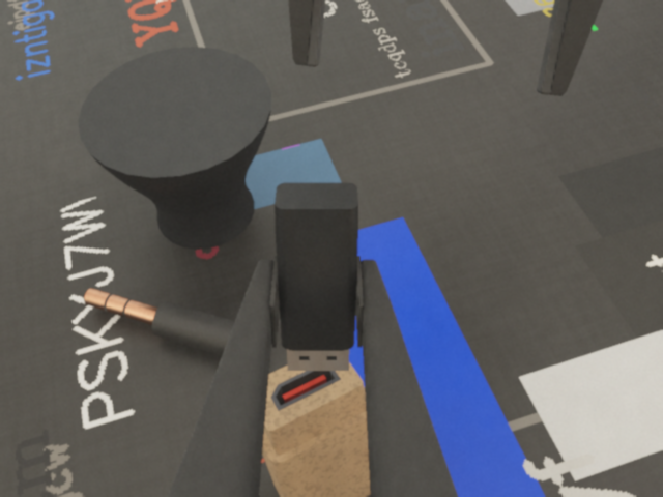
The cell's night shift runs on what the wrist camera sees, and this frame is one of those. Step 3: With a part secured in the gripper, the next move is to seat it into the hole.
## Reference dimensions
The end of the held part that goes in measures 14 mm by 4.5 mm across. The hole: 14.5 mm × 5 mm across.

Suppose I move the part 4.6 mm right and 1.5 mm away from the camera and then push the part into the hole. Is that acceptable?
No. That move goes the wrong way. Swing the part's back end 10° left and 3° towards the camera, pivoting on its tip. Twist it 26° counterclockwise, as seen from its back end. Shift the part 4.6 mm left and 1.5 mm away from the camera. Then slide it straight in.
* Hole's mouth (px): x=303, y=384
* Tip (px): x=318, y=364
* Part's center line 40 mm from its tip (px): x=316, y=221
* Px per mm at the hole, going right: 4.2
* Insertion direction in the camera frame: [0.15, 0.74, 0.65]
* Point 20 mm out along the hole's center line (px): x=288, y=329
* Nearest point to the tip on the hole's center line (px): x=298, y=364
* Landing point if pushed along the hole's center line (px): x=323, y=384
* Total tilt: 10°
